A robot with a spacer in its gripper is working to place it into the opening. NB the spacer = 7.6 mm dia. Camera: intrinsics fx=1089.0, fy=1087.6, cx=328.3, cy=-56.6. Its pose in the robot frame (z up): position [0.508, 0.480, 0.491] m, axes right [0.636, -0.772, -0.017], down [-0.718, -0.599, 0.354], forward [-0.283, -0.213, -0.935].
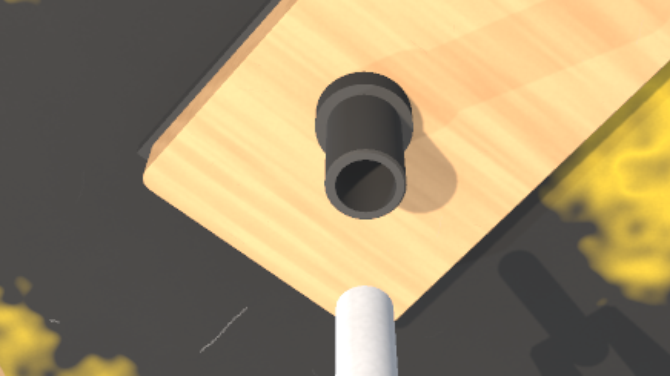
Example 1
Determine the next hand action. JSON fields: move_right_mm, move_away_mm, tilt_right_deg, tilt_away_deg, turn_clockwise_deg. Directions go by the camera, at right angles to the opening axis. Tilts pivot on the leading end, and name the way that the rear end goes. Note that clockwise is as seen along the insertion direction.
{"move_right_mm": 0.6, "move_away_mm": 0.7, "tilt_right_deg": 0, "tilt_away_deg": 0, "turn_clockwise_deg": 0}
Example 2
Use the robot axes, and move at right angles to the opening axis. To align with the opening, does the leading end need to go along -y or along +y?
-y
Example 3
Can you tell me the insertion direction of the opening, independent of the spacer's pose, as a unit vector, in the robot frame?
[0.00, 0.00, -1.00]
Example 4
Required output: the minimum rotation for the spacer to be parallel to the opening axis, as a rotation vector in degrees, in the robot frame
[0, 0, 0]
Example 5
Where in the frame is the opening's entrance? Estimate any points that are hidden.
(365, 186)
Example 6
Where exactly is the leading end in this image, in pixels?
(364, 309)
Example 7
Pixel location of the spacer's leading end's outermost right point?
(393, 308)
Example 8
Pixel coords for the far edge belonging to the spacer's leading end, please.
(365, 332)
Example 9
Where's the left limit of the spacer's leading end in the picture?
(335, 309)
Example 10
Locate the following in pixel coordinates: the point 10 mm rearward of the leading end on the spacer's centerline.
(366, 364)
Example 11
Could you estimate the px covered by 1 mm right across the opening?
6.4
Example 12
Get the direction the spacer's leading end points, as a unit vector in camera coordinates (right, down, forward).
[0.01, -0.35, 0.93]
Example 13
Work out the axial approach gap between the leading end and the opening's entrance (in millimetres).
29.7
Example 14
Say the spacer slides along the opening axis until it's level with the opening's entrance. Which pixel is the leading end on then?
(362, 182)
